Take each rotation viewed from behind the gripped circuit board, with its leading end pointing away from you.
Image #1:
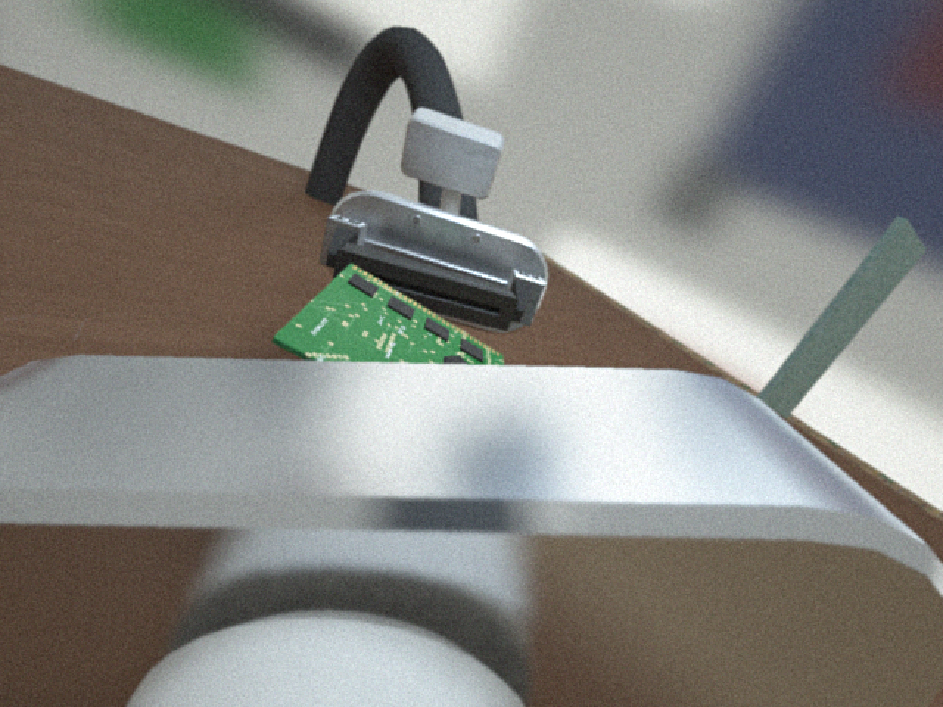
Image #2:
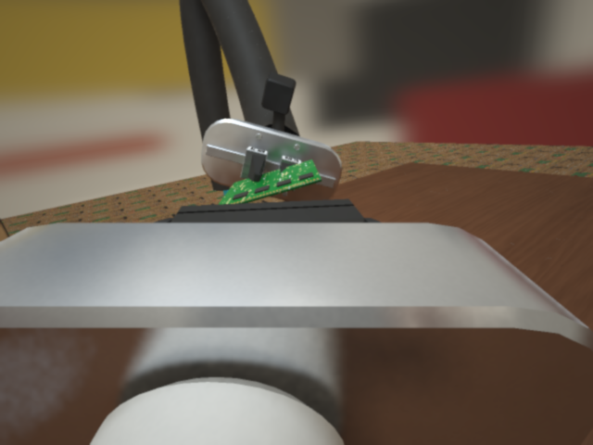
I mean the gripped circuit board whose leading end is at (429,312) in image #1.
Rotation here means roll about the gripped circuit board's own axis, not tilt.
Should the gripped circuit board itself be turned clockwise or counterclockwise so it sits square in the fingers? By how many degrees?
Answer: 31 deg counterclockwise
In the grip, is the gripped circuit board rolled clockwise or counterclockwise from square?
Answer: Clockwise
